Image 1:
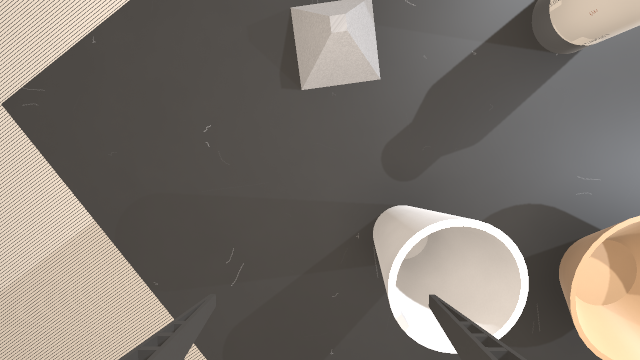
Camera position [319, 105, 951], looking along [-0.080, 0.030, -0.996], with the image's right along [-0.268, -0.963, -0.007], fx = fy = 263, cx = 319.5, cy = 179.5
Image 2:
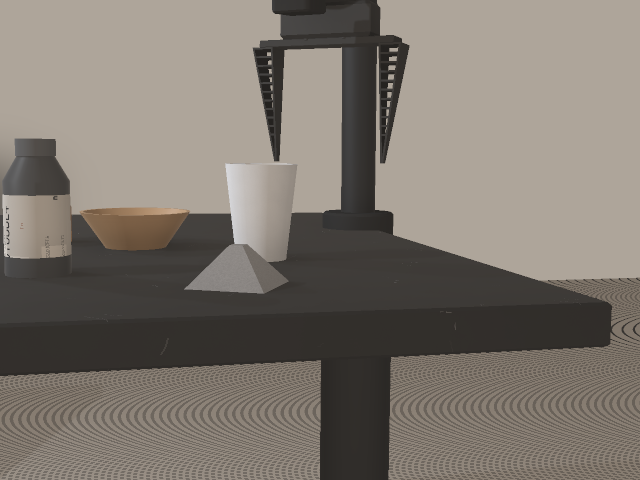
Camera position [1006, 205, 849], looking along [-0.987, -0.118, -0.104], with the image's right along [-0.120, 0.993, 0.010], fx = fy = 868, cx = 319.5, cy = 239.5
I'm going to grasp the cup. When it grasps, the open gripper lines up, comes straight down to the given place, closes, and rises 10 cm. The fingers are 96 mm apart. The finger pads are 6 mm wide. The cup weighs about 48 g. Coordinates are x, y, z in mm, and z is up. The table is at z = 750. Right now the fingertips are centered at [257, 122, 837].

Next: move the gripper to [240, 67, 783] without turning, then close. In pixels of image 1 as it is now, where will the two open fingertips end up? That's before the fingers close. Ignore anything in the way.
[335, 258] and [482, 258]

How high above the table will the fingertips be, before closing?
33 mm

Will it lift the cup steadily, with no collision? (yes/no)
yes

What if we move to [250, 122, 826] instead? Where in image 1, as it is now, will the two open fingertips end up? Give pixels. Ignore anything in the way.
[229, 301] and [423, 301]

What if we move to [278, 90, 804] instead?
[281, 220] and [451, 220]

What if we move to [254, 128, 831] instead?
[211, 301] and [412, 302]

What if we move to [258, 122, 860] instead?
[189, 330] and [453, 331]

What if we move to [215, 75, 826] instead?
[339, 341] and [532, 341]

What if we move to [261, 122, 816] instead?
[229, 272] and [411, 272]
